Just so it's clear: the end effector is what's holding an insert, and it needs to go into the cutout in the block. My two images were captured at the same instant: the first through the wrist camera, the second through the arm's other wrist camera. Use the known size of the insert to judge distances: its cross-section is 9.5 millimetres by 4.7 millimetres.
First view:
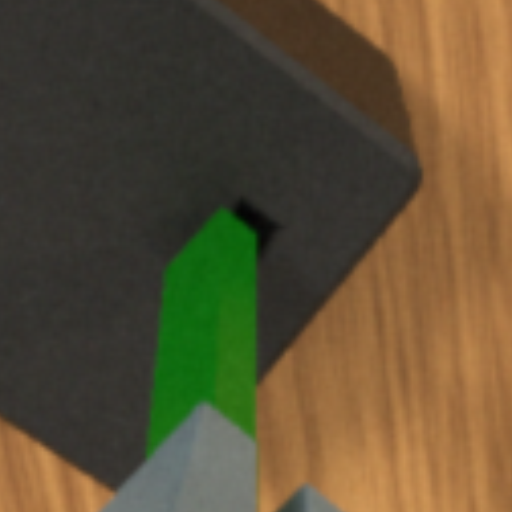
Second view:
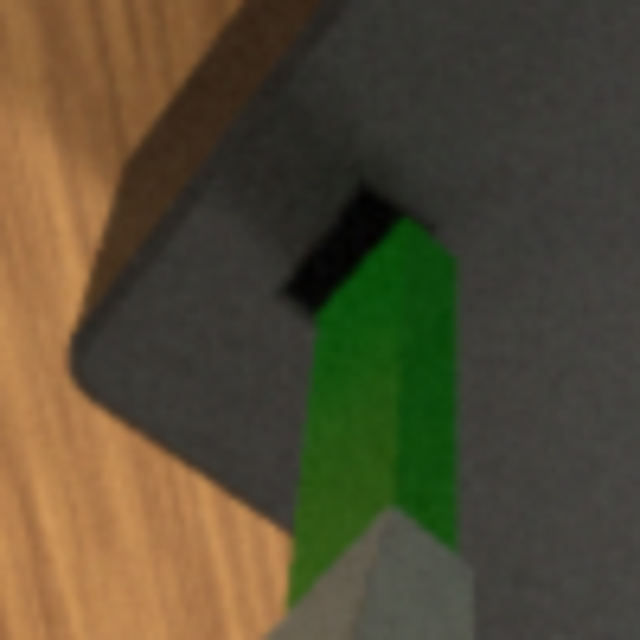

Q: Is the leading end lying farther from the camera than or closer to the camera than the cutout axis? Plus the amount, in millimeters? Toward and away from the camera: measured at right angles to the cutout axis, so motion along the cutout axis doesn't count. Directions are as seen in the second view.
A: Farther, 1 mm
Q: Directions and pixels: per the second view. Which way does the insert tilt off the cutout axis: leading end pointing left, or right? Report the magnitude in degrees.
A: 0°
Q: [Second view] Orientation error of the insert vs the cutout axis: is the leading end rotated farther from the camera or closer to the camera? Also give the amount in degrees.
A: 0°
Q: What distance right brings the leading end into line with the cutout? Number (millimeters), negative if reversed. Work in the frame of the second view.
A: -3
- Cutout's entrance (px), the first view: [233, 250]
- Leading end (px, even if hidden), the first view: [210, 250]
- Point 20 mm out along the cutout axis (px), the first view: [232, 320]
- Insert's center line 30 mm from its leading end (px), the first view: [204, 360]
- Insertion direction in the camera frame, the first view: [-0.02, -0.49, 0.87]
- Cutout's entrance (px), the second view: [352, 263]
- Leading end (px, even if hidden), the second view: [387, 284]
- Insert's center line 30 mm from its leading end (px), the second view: [377, 458]
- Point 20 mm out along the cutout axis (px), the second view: [342, 372]
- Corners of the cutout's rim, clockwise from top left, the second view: [364, 187], [424, 230], [340, 337], [280, 295]
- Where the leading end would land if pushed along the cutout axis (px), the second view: [388, 274]
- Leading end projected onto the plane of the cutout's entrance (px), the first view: [210, 243]
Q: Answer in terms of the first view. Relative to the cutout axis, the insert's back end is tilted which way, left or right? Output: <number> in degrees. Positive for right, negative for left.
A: 0
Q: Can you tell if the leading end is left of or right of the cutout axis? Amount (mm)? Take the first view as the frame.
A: Left, 3 mm
